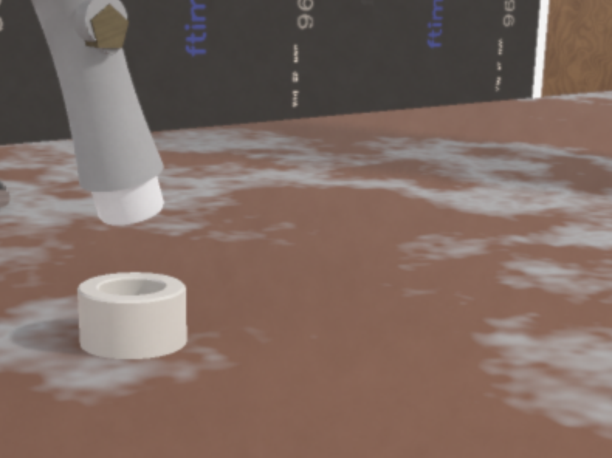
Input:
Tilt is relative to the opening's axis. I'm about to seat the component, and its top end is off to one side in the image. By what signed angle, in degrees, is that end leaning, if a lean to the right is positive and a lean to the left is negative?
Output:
-12°
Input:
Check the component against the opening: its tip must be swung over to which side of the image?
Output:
Left
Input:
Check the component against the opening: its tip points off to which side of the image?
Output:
Right
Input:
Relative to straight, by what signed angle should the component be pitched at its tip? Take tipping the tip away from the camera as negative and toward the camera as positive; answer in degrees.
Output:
+10°
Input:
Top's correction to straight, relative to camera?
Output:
10° away from the camera.
